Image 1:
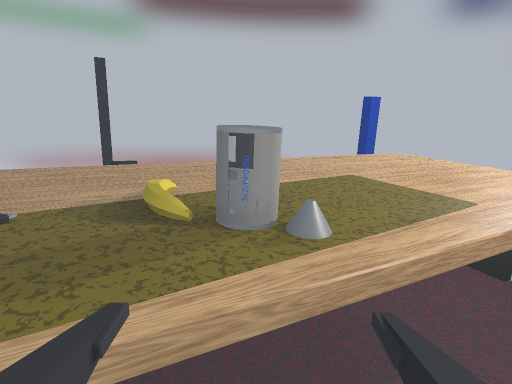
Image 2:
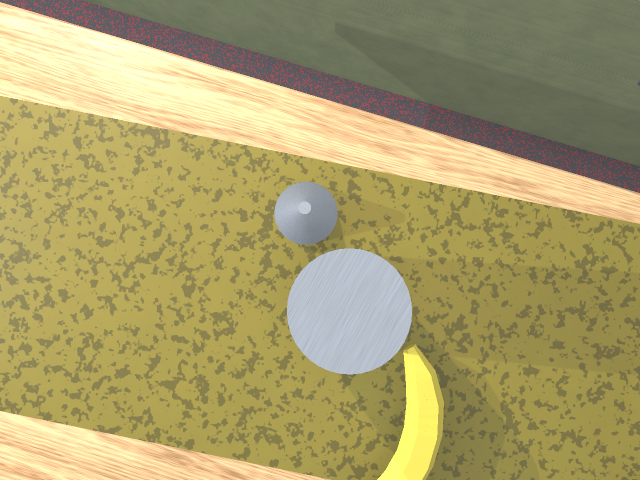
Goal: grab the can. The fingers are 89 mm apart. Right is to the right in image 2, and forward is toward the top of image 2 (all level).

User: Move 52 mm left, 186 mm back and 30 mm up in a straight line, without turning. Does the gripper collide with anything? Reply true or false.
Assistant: false
